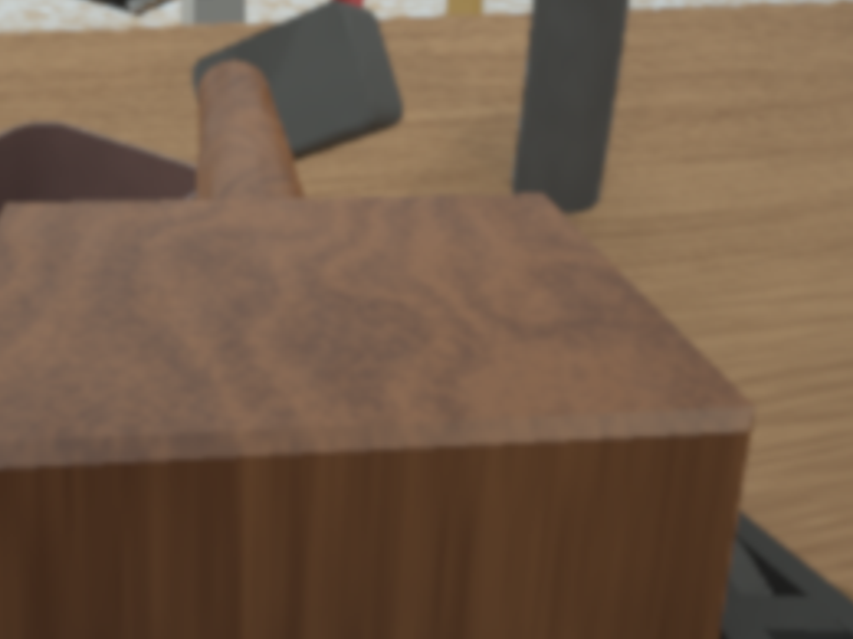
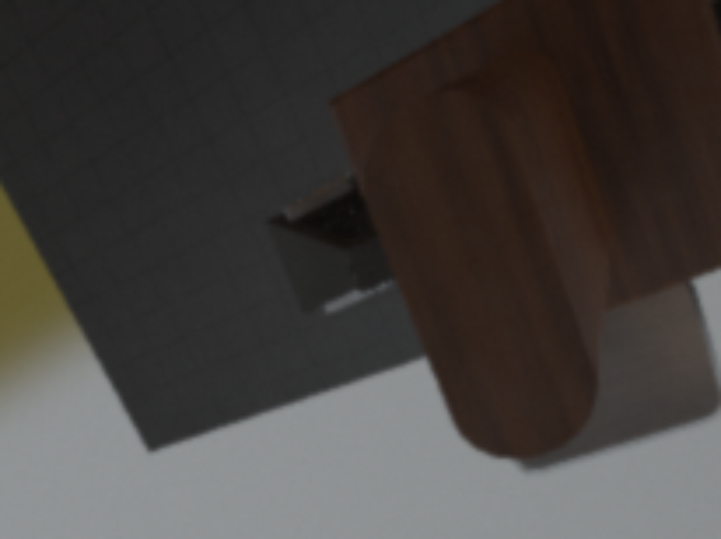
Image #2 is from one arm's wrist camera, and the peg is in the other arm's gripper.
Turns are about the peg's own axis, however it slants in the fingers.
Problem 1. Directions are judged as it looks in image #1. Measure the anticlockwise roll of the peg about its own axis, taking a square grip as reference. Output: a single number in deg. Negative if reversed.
0
